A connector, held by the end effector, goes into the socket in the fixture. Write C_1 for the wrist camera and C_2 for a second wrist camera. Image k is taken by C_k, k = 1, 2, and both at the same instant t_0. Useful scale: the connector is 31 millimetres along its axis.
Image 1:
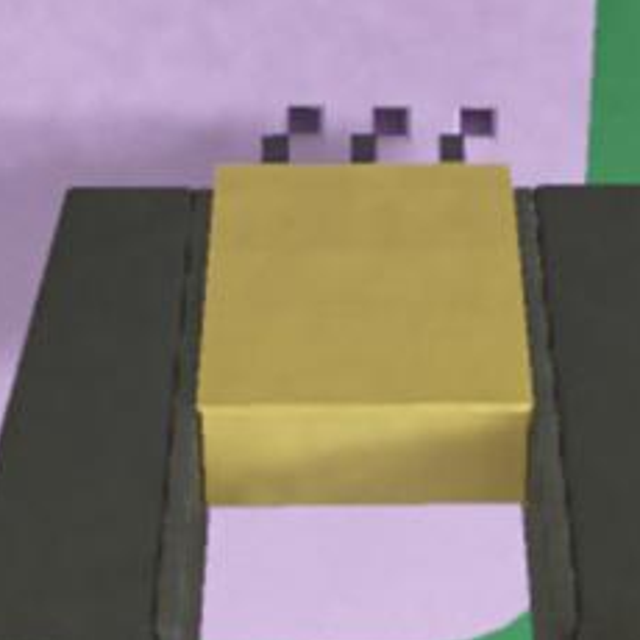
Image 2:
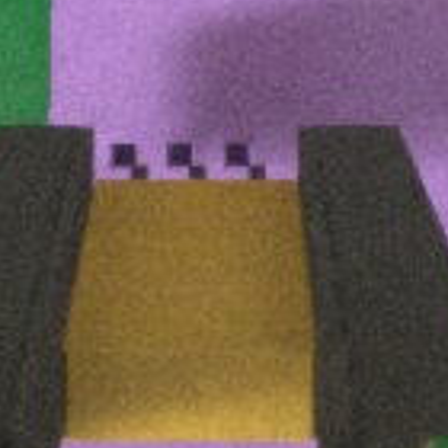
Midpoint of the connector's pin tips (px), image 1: (363, 145)
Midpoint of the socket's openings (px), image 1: (389, 124)
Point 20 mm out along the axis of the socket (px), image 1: (390, 311)
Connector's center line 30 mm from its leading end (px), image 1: (365, 442)
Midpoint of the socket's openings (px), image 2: (181, 156)
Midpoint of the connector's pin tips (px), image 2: (198, 174)
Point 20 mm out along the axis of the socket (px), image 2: (175, 269)
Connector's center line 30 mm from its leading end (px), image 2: (189, 382)
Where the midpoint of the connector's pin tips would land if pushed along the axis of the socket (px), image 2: (198, 159)
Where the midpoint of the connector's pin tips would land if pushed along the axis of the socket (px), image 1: (363, 120)
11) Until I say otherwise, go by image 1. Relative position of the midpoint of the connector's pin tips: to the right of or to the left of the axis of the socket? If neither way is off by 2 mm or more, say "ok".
ok
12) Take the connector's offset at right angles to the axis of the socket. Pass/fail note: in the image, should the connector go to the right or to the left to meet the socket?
To the right
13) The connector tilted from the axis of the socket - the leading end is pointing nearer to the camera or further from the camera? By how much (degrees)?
Further, 1.1°
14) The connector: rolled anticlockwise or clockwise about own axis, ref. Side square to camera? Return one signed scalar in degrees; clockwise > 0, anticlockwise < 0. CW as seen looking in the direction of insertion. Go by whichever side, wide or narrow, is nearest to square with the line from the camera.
0.0
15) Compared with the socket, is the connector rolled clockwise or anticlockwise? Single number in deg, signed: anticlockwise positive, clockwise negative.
+0.8
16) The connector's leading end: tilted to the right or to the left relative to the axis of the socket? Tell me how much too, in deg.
Left, 0.6°
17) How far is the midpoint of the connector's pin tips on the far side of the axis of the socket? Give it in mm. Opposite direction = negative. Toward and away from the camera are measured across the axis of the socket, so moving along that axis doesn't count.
-0.3
